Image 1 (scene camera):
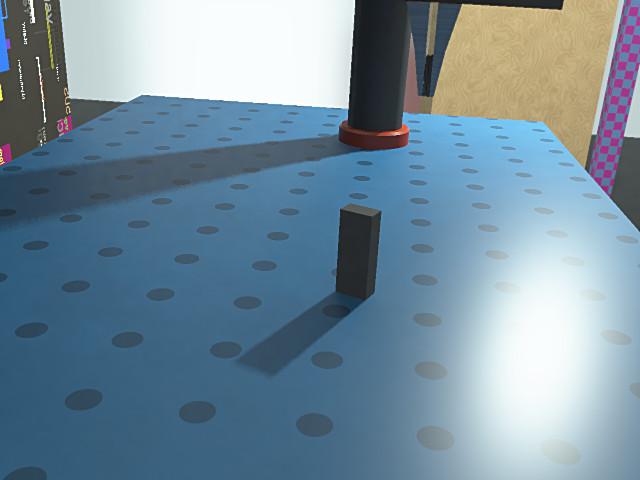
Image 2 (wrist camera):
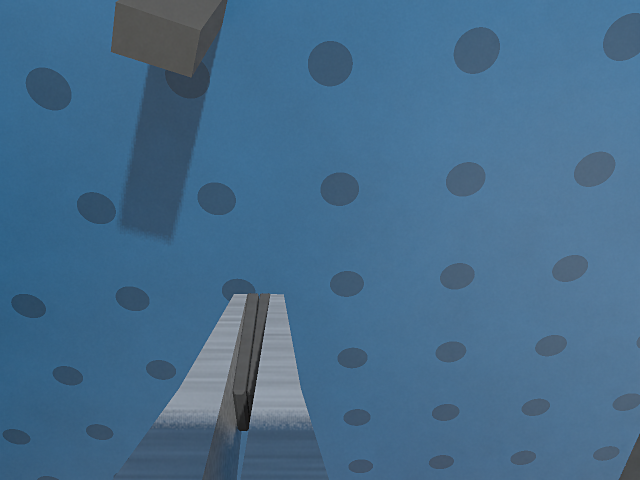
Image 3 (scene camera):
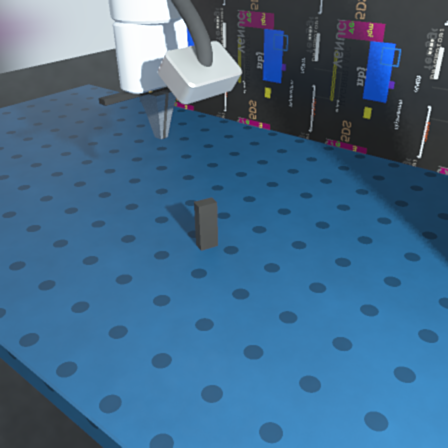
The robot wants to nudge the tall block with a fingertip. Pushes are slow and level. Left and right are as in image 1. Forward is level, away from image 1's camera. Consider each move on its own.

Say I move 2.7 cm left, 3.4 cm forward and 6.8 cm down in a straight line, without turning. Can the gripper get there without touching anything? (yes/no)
yes

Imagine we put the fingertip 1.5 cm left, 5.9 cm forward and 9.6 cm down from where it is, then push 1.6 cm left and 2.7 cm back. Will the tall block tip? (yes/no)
yes

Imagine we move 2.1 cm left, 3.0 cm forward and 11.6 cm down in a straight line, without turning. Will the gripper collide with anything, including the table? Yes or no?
Yes

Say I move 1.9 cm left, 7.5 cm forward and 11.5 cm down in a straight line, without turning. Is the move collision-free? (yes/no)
yes

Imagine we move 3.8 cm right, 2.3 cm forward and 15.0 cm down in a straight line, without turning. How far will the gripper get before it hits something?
About 14.0 cm

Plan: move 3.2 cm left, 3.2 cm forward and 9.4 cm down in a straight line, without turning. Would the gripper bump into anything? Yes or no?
Yes
